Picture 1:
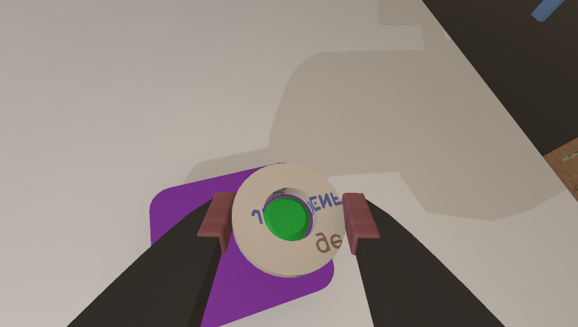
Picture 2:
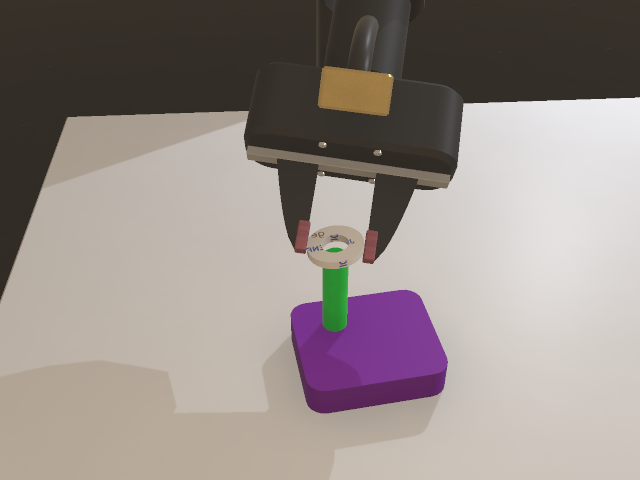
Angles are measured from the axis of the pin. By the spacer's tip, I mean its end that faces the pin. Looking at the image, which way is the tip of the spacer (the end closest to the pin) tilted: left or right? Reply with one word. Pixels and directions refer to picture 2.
right
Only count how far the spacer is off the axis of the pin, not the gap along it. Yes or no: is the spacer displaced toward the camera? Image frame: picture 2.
No
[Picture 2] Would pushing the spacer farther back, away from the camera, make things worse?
Yes
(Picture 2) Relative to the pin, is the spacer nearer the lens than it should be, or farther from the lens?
Farther
